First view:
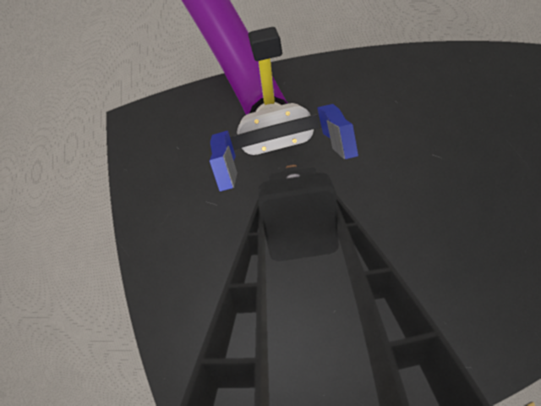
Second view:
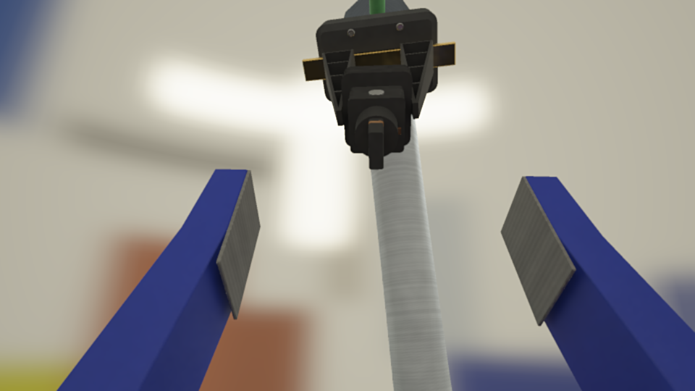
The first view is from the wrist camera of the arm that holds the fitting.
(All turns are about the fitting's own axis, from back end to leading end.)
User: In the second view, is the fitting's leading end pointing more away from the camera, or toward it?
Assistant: Toward
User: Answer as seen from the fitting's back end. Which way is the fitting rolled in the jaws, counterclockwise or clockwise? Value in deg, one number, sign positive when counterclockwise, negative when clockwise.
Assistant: 4
